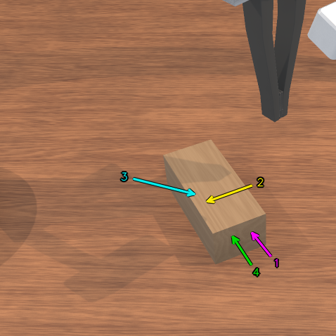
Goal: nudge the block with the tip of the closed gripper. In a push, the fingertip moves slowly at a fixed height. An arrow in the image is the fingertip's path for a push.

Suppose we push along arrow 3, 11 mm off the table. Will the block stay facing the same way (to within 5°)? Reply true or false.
false
